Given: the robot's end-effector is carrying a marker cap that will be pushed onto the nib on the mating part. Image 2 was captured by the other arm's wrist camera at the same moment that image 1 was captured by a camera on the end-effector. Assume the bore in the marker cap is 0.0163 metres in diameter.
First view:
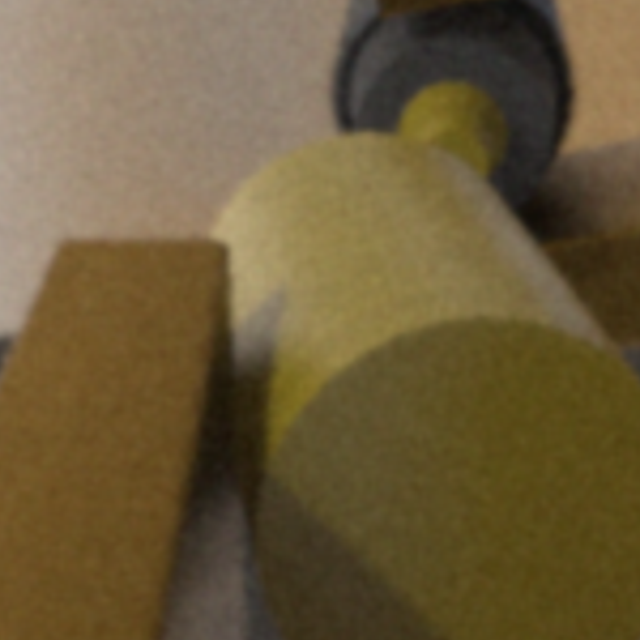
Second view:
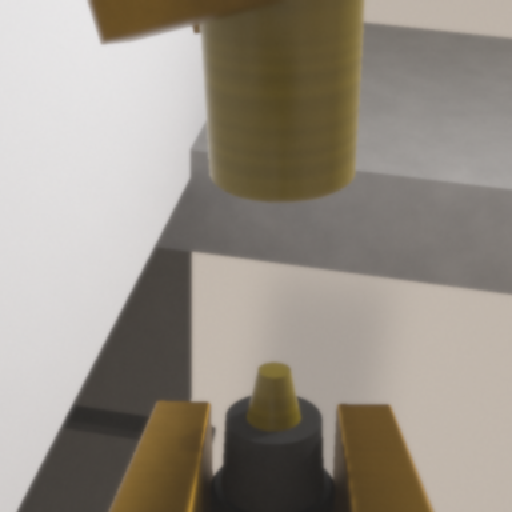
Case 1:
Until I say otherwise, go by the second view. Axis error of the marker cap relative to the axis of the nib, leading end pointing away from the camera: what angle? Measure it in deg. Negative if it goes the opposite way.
10
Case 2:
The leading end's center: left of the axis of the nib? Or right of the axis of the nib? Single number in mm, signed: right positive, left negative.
0.7
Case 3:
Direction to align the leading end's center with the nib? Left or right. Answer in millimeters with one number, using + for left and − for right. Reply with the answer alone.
0.7
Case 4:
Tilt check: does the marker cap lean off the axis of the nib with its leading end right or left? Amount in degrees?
Right, 1°
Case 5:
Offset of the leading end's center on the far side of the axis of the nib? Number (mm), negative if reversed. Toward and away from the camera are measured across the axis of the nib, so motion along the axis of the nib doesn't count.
5.0
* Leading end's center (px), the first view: [362, 293]
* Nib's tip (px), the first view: [453, 163]
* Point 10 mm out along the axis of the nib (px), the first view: [453, 206]
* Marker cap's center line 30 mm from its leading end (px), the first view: [466, 509]
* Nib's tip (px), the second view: [274, 369]
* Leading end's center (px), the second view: [282, 172]
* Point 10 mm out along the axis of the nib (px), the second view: [275, 301]
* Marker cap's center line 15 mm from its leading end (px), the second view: [281, 49]
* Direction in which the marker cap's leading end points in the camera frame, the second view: [0.02, 0.82, 0.57]
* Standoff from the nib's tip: 25.5 mm
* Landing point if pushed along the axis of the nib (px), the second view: [279, 353]
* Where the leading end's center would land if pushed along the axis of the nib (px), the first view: [377, 168]
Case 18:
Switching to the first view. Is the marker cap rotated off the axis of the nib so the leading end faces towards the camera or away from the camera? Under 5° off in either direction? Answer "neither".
neither
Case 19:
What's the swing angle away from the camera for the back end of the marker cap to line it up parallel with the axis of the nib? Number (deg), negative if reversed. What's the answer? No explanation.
1
